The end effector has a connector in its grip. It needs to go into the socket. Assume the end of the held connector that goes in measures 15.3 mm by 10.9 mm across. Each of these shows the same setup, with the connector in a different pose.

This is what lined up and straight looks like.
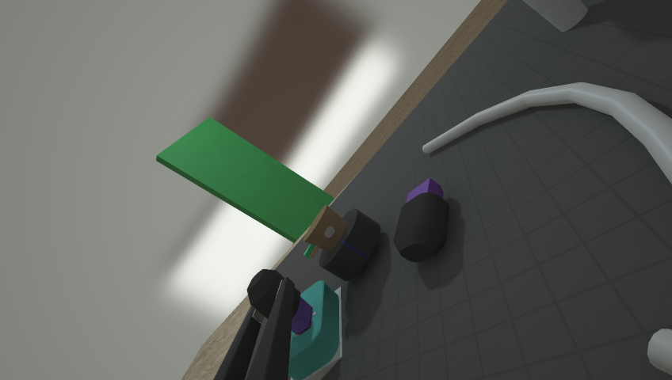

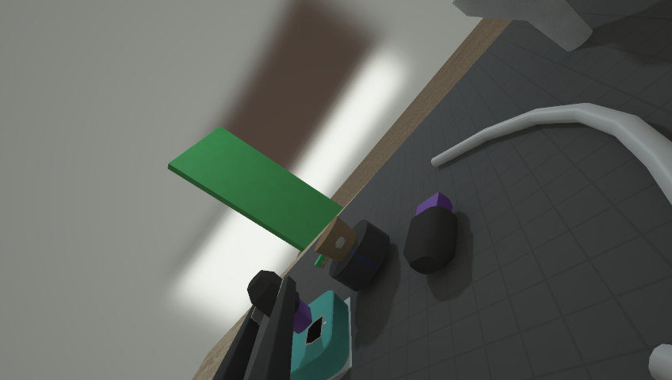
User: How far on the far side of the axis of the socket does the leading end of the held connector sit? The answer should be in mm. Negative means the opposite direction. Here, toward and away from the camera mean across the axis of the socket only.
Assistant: -3
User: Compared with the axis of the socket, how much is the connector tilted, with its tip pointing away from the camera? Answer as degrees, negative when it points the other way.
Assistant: -2

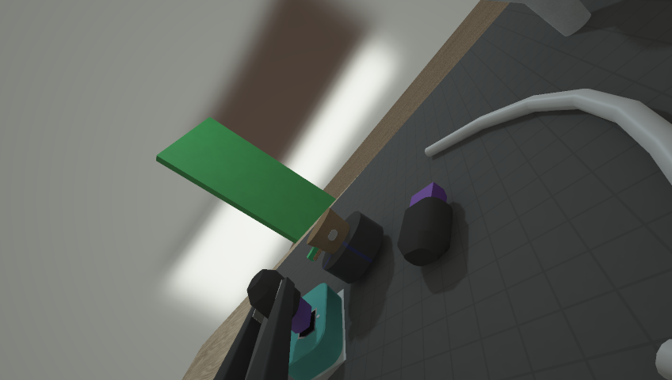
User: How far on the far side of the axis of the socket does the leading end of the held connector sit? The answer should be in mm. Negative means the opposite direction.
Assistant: 0
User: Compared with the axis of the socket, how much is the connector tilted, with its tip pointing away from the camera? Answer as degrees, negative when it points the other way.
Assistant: 0

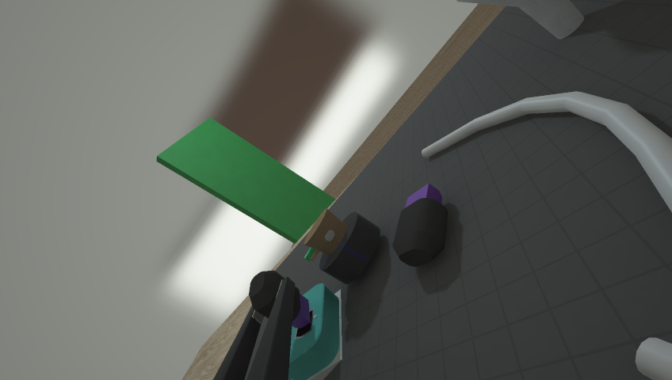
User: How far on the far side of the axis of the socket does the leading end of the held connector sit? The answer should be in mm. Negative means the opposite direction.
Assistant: 4
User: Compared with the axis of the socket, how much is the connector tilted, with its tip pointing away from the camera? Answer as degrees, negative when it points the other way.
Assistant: 15

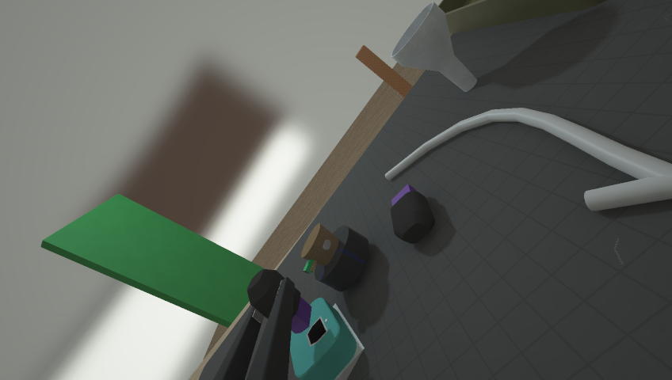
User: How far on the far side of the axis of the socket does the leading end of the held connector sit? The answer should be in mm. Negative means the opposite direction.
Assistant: -2
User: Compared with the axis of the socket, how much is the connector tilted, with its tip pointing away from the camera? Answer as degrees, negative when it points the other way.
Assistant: 0

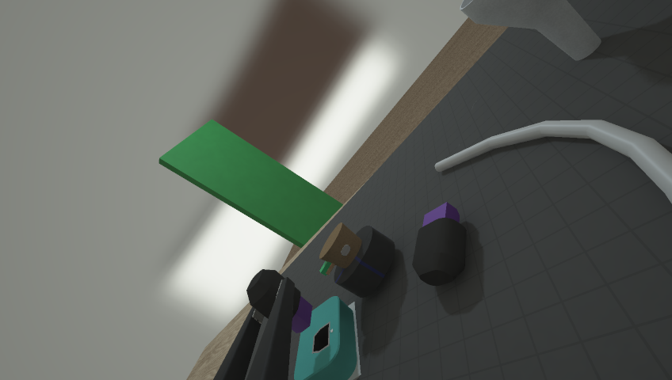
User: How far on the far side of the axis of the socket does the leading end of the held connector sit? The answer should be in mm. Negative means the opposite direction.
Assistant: -1
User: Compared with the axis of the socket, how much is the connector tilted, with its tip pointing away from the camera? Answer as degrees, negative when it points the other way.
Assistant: -1

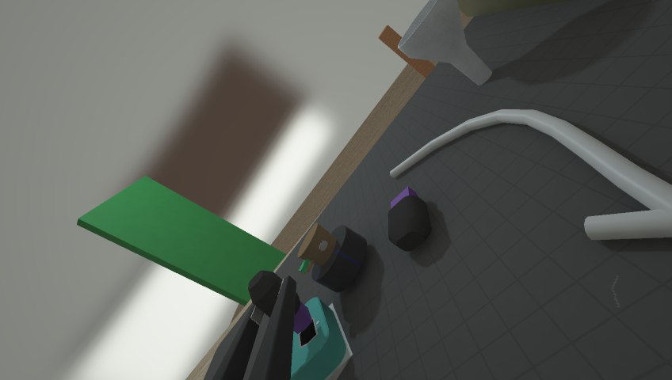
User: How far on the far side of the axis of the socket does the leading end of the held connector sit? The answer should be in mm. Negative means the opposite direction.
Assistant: -4
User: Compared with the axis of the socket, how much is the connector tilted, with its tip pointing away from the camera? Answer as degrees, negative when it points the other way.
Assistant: 0

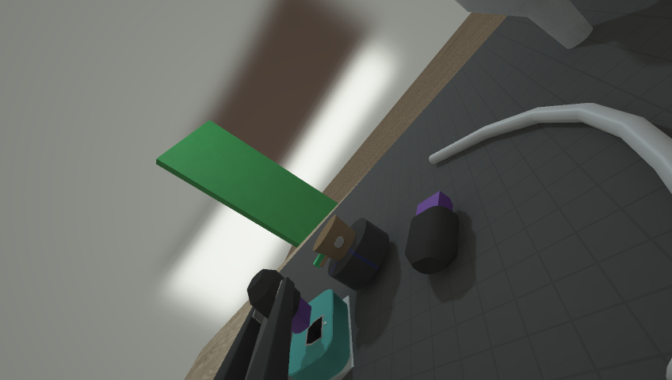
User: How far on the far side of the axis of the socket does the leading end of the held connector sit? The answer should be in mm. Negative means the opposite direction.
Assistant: 0
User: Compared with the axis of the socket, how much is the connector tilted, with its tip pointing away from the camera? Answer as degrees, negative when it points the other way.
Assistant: 0
